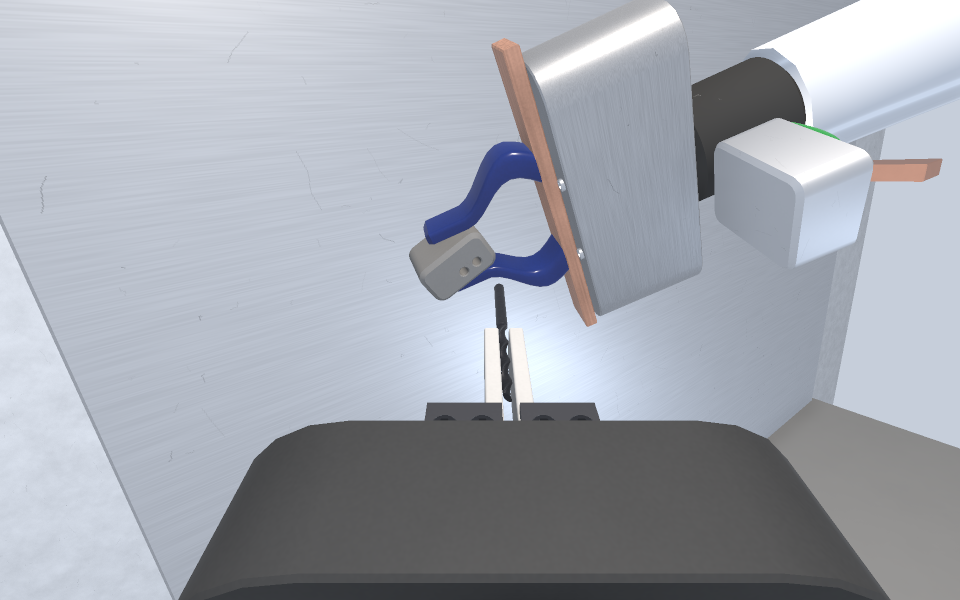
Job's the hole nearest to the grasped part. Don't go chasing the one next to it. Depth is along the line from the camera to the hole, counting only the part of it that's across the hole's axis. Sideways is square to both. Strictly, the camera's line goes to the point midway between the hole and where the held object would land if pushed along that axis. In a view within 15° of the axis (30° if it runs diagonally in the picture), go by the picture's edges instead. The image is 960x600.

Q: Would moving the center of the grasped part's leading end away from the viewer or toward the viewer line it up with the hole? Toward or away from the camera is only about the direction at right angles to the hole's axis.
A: away

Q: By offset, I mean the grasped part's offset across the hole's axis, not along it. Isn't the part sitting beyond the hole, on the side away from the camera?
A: No
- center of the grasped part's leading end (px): (498, 287)
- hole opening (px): (477, 261)
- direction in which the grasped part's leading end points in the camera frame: [0.00, -0.50, 0.86]
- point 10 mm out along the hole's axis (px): (484, 272)

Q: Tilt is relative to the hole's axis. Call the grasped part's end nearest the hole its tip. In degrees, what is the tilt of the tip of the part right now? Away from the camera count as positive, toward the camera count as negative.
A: +11.2°
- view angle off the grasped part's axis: 28.6°
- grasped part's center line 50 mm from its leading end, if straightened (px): (562, 371)
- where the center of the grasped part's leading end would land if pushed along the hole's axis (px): (477, 258)
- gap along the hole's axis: 0.0257 m

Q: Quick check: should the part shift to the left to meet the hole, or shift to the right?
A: It should shift to the left.
